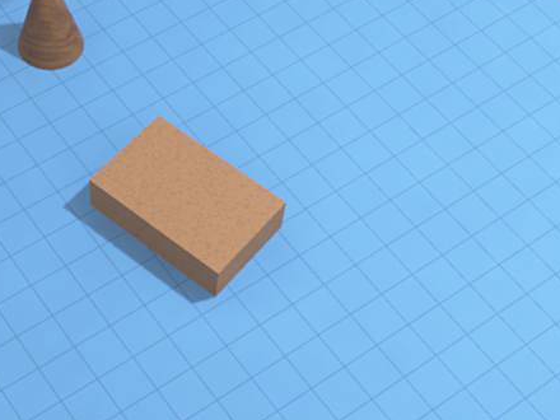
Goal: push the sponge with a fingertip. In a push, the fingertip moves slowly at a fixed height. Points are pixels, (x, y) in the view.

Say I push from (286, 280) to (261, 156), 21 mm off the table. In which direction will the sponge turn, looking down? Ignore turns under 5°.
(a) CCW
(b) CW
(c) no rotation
a
